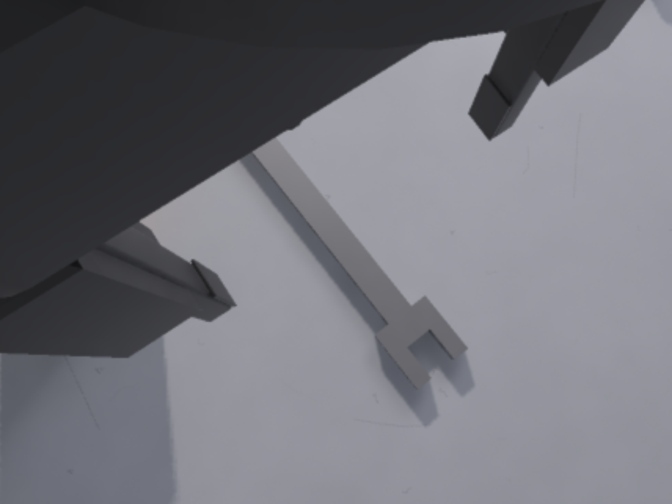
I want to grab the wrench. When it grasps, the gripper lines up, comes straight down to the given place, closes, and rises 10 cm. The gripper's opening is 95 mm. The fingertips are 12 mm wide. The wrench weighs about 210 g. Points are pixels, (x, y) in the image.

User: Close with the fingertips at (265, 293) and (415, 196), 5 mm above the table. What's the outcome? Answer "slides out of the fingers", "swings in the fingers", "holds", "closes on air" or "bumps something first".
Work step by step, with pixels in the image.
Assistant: Way in: clear.
The fingers overlap it by 4 mm from their tips.
Width at the pads: 15 mm
Once gripped, the pads press on it head-on.
Weight: about 210 g
Center of mass: (343, 246), 2 mm horizontally from the middle of where it's gripped
The pads can hold that.
Answer: holds
